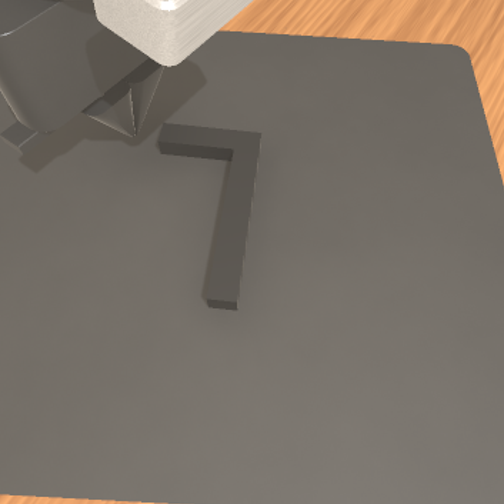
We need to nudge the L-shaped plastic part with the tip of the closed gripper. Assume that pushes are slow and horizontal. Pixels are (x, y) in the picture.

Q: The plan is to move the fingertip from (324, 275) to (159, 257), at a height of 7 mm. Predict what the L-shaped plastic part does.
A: It slides, and turns clockwise by about 35° (seen from above).
